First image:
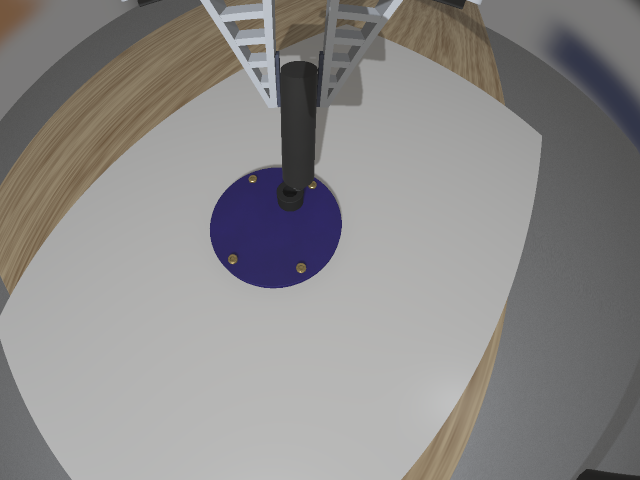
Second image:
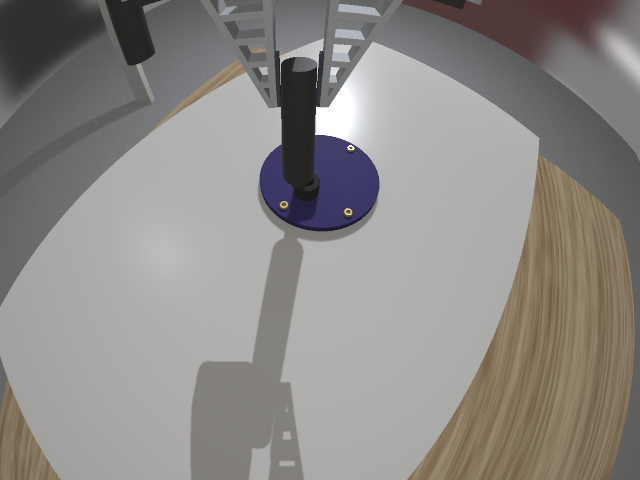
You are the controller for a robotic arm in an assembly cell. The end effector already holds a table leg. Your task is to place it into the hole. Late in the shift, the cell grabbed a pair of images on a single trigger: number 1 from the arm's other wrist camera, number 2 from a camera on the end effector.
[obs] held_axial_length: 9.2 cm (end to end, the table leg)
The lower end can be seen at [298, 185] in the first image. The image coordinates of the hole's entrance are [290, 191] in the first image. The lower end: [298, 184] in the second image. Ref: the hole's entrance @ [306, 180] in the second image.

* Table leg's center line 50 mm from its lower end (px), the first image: [298, 134]
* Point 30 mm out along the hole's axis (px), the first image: [288, 163]
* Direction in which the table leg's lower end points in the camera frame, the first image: [-0.07, 0.40, 0.92]
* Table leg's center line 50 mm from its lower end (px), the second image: [298, 130]
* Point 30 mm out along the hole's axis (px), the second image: [307, 151]
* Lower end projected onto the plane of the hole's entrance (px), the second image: [298, 185]
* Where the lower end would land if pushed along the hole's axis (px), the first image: [298, 186]
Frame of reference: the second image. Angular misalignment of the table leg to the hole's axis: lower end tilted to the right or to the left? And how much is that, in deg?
0.0 degrees
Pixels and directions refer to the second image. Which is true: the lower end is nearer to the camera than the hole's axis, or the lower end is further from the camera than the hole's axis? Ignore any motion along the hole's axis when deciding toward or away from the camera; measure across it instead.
Nearer
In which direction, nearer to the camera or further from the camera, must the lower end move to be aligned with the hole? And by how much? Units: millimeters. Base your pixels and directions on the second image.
Further, 4.0 mm
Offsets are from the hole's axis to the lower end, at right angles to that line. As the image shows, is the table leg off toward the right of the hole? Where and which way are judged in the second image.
No
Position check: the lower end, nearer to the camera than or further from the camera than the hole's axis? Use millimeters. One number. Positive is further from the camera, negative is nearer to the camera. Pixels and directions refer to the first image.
3.6
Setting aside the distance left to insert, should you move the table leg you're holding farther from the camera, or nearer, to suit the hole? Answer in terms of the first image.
Nearer
